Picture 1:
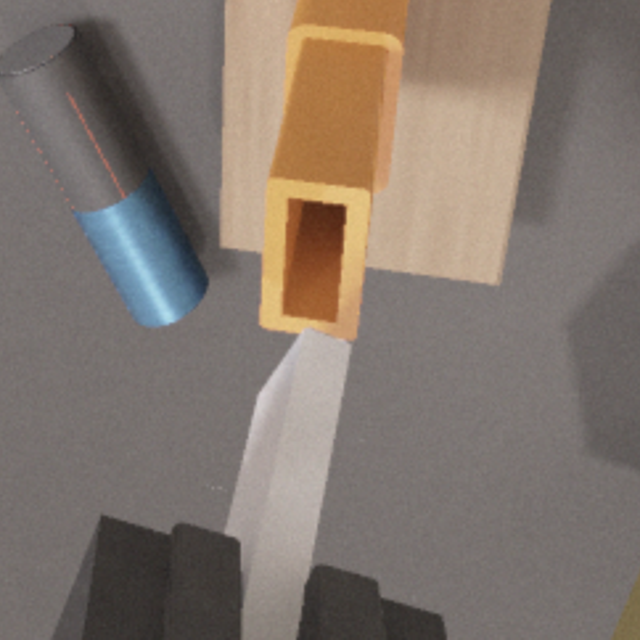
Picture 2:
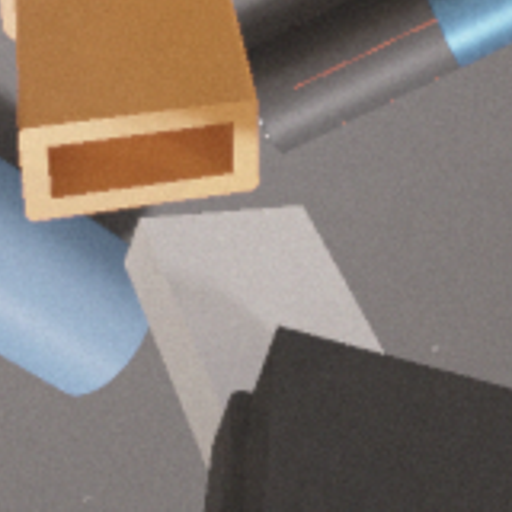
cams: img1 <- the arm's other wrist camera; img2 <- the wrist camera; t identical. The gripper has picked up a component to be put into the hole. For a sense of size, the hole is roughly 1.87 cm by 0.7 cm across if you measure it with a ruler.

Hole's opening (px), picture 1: (313, 262)
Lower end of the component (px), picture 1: (304, 364)
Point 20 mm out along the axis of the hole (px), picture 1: (290, 390)
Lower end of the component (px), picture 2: (212, 227)
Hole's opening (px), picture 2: (142, 160)
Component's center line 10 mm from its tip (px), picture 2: (251, 308)
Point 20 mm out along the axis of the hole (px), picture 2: (163, 316)
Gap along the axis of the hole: 10.9 mm
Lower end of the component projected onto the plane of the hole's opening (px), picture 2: (197, 148)
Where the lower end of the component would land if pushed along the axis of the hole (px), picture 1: (315, 297)
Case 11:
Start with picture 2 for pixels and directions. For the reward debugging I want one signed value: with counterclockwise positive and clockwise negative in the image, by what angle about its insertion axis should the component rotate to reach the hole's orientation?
18°
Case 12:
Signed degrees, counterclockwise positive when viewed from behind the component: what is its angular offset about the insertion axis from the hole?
-18
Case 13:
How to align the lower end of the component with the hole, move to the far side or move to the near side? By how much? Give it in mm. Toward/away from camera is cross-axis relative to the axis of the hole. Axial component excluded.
Far side, 0.1 mm
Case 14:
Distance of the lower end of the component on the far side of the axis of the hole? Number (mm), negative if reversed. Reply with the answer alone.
-0.1
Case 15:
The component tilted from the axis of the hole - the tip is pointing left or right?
Left
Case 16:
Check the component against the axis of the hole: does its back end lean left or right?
Right
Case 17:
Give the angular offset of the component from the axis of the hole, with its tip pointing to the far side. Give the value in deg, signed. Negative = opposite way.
-5
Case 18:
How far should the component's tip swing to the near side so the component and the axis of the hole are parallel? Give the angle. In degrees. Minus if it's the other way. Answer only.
-5
